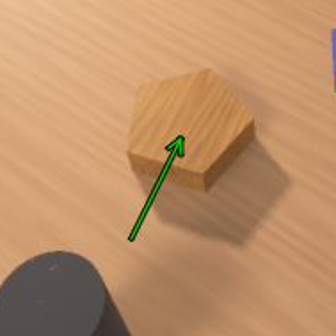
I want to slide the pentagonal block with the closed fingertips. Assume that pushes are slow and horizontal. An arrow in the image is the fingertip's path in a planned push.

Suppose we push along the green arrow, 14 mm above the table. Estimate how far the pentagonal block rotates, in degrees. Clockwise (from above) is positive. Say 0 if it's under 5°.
0

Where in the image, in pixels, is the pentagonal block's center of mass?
[188, 127]

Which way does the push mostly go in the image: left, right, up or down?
up
